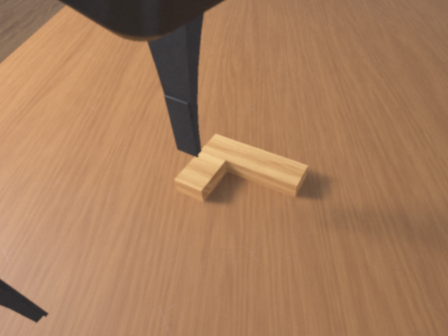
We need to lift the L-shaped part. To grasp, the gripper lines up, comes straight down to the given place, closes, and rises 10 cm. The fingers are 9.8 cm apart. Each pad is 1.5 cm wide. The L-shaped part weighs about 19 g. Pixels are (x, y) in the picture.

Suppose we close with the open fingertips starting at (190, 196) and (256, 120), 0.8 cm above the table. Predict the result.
It's held firmly, and lifts cleanly.
